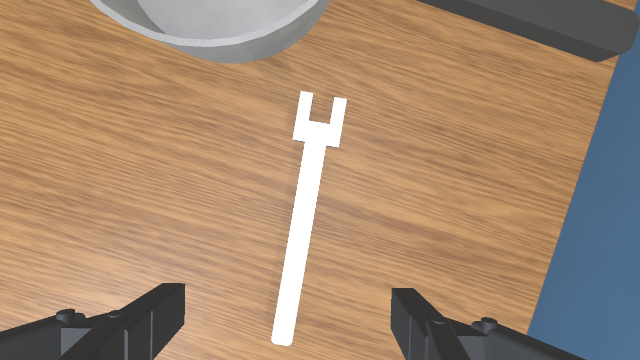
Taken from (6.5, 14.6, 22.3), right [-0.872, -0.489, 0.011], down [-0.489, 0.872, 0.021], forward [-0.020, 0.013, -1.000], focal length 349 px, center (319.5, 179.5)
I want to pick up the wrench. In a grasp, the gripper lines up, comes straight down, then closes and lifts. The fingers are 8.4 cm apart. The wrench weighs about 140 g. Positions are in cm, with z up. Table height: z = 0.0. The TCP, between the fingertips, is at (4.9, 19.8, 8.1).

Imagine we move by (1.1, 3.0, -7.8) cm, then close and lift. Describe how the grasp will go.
It's held firmly, and lifts cleanly.

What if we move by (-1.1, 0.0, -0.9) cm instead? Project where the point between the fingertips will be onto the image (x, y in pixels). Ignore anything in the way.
(311, 309)

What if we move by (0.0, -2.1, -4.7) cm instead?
(313, 238)

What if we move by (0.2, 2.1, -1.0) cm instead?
(262, 336)

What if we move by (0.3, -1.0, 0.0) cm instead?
(294, 280)
